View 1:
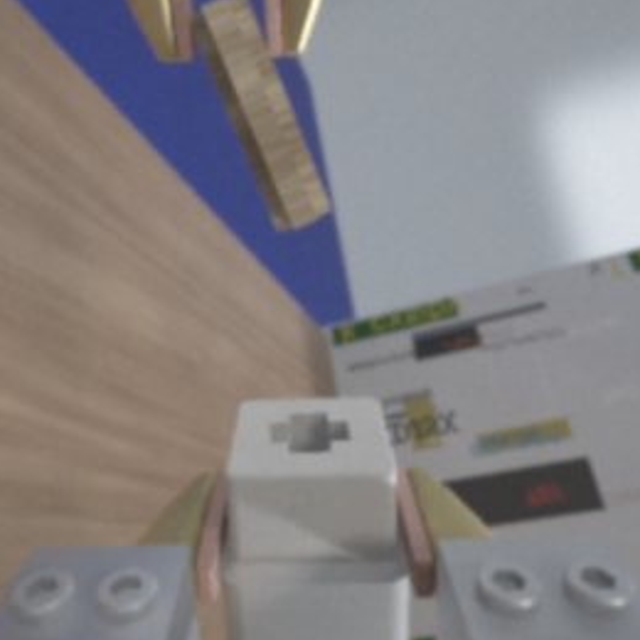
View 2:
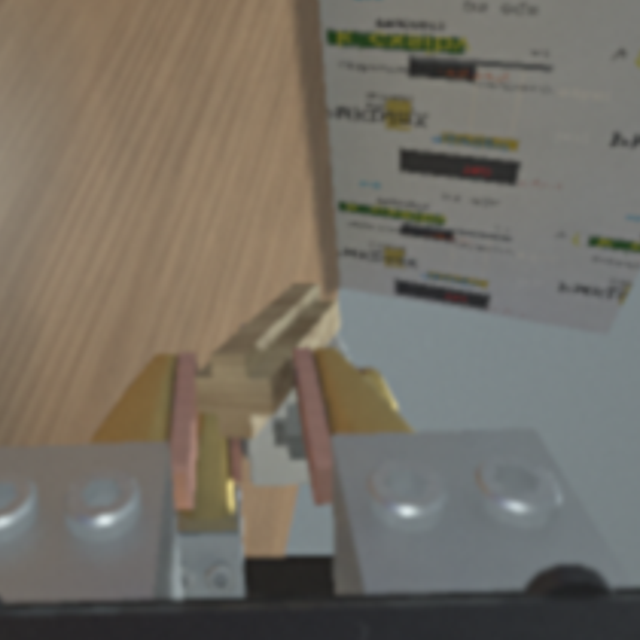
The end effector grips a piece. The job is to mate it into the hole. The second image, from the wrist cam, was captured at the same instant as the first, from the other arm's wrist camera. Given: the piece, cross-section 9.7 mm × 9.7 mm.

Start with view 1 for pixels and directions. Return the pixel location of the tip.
(303, 219)
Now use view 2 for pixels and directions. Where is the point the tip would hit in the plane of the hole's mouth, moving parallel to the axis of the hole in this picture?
(295, 283)
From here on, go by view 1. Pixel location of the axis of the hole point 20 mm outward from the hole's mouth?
(303, 291)
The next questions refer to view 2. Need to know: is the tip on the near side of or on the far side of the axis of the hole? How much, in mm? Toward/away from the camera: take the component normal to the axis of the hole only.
Near side, 27.8 mm
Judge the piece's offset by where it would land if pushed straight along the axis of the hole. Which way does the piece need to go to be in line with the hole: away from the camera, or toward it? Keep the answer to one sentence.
It needs to go away from the camera.
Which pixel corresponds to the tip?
(309, 313)
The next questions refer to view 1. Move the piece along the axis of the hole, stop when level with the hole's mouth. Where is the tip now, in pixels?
(308, 354)
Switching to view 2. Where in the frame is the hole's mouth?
(301, 431)
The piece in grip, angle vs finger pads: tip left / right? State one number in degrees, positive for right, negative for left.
20
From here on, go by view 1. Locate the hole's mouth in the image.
(308, 431)
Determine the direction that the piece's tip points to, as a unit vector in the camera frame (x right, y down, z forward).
[0.39, 0.89, 0.25]
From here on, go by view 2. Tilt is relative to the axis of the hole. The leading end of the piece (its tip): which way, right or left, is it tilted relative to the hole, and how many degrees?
Right, 20°
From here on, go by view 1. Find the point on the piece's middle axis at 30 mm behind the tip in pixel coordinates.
(233, 47)
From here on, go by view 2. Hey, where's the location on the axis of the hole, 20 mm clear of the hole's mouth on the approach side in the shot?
(313, 477)
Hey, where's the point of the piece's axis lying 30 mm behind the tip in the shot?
(249, 377)
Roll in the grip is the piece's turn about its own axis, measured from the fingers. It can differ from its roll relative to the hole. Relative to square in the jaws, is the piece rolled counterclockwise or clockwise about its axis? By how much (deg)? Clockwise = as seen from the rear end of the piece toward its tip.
Counterclockwise, 4°
